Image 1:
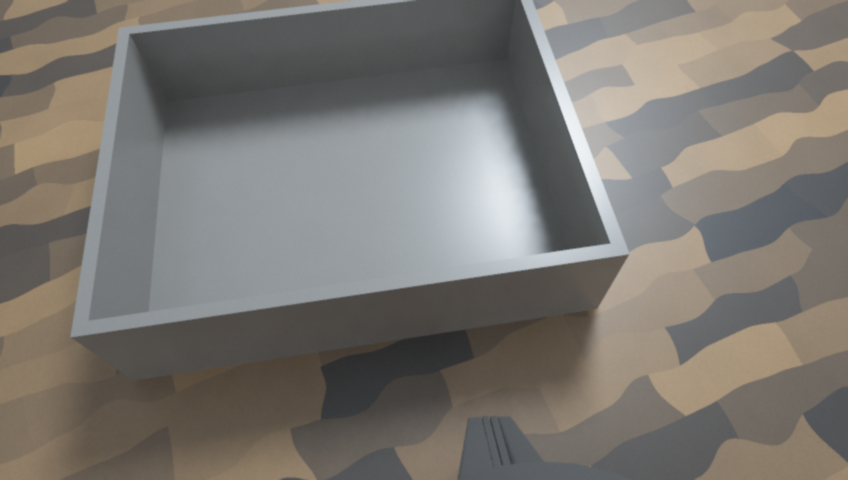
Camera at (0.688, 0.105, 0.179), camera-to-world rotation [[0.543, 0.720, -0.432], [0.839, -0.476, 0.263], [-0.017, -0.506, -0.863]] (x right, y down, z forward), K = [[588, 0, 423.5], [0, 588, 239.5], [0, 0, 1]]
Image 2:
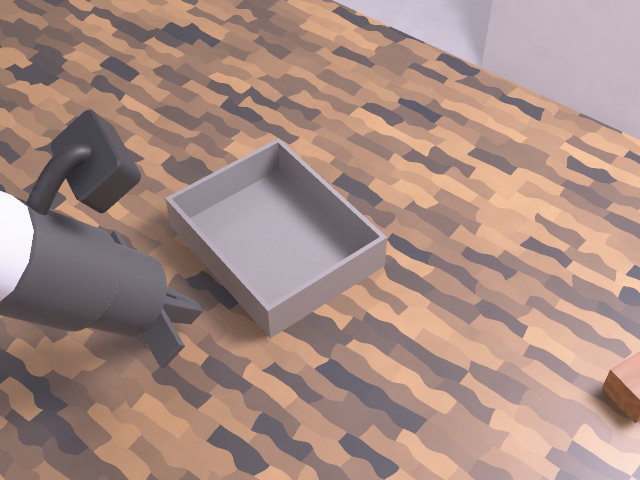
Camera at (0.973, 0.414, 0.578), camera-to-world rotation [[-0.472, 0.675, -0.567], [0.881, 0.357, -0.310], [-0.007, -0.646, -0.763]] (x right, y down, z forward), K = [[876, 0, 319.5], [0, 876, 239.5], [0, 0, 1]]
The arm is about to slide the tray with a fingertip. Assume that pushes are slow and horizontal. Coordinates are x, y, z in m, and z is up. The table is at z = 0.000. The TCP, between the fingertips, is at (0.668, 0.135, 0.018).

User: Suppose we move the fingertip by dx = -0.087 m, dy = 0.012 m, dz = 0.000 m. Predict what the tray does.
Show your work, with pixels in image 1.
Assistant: The push goes from (489, 442) to (364, 194).
In image 1, it goes mostly up.
The center of mass is at (349, 173). Projected to the push's height, it's at (347, 163).
The push's line passes through the center of mass.
Pushing up, through the center of mass, slides it with almost no turn.
Answer: It slides along with almost no turn.
